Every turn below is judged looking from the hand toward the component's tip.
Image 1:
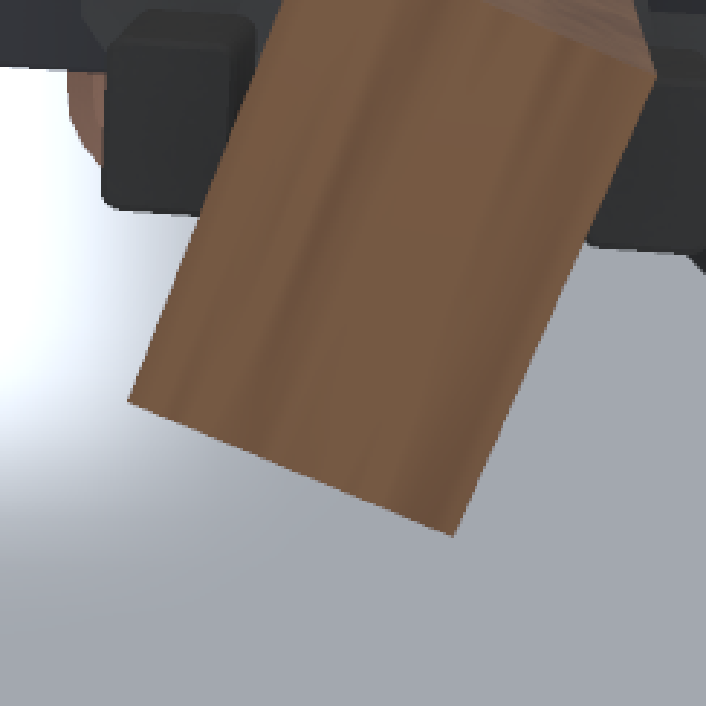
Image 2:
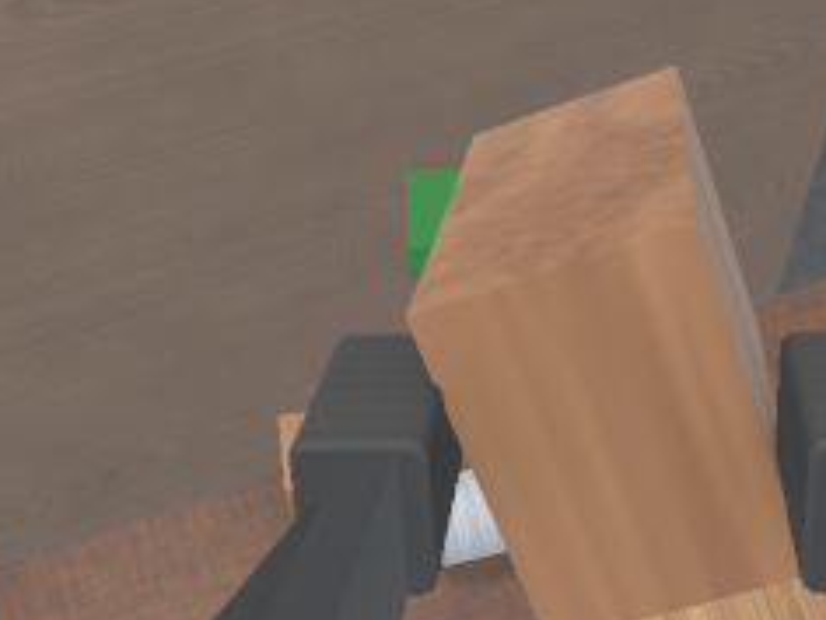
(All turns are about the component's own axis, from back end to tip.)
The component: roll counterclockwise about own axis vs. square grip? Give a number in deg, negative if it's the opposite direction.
+18

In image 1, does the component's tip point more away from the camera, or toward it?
toward
